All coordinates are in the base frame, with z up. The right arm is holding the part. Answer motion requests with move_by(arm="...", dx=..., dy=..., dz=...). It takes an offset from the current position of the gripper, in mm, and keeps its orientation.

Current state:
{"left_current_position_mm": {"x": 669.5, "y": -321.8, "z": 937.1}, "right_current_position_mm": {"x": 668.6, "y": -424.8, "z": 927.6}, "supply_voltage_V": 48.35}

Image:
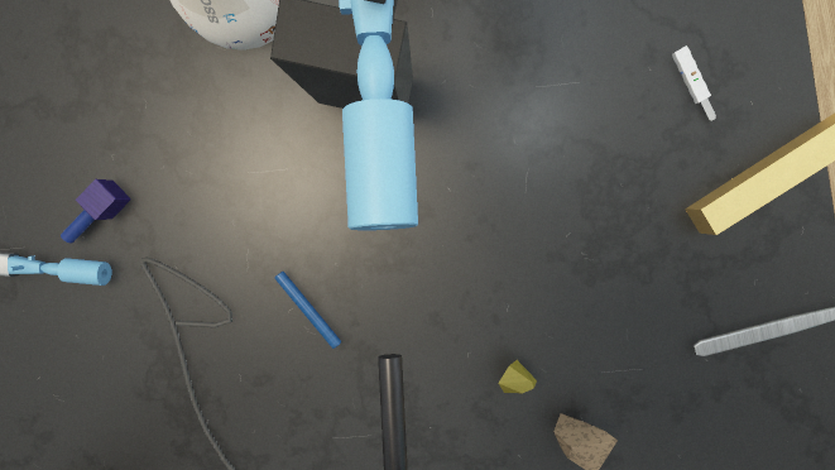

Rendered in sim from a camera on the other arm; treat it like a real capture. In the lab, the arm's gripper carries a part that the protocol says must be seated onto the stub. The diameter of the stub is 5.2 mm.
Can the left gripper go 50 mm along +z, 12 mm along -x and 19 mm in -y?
move_by(arm="left", dx=-12.0, dy=-19.0, dz=50.0)
